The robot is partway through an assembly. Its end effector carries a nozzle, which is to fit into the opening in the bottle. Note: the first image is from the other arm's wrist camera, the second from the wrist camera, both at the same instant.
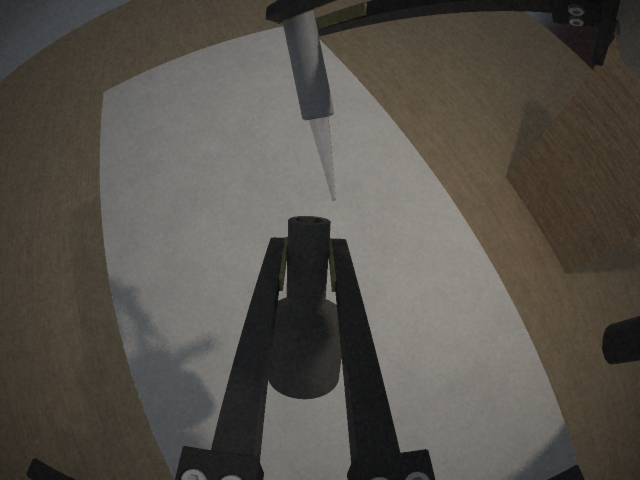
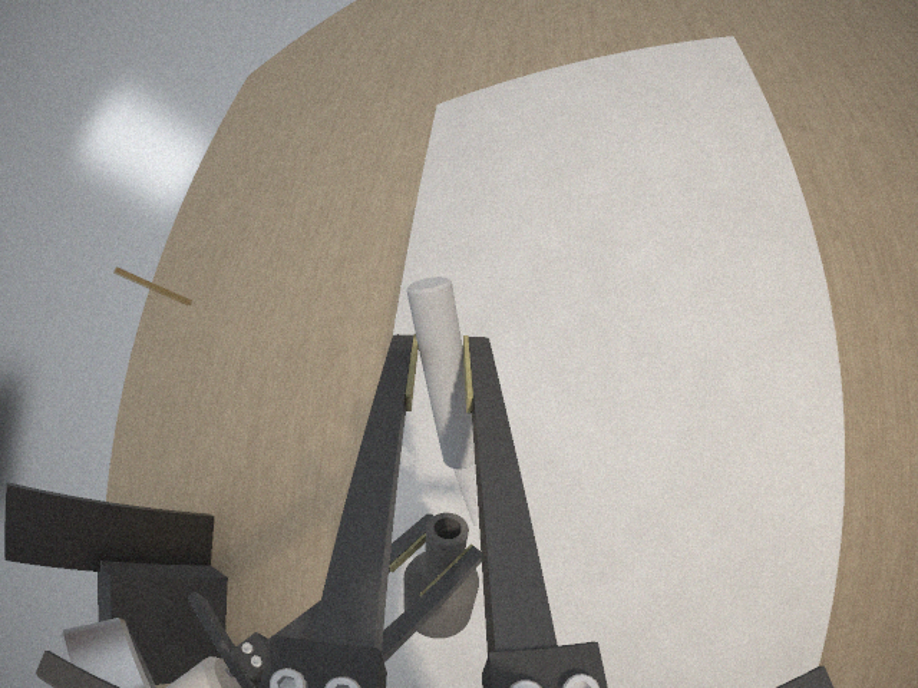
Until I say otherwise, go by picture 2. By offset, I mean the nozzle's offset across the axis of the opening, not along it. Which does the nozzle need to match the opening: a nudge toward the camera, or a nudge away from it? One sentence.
It needs a nudge away from the camera.
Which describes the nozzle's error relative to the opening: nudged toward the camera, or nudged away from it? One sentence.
It's nudged toward the camera.
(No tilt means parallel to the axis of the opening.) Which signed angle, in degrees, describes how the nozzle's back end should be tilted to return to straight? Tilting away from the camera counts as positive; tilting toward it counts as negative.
-4°
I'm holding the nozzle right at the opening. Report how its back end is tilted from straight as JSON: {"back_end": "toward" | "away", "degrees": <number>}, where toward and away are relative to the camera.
{"back_end": "away", "degrees": 4}
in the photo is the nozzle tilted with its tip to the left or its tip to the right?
right
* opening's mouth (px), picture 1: (309, 219)
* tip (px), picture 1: (334, 200)
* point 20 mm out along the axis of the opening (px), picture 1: (311, 175)
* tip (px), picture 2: (475, 524)
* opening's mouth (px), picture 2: (447, 528)
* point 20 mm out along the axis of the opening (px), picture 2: (451, 500)
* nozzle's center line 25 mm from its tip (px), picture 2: (467, 483)
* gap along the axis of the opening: 9 mm
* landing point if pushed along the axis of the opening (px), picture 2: (473, 535)
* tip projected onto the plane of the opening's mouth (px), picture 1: (332, 218)
